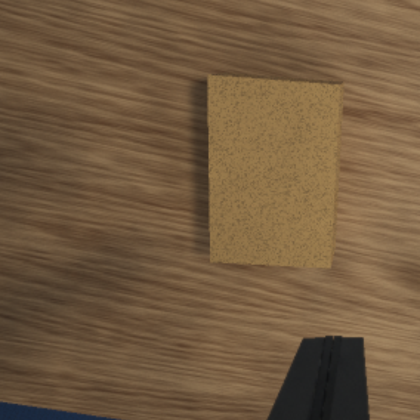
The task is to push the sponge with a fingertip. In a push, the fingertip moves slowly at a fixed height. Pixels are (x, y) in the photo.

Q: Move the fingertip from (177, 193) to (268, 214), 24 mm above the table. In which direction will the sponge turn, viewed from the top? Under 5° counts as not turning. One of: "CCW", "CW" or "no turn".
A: CCW
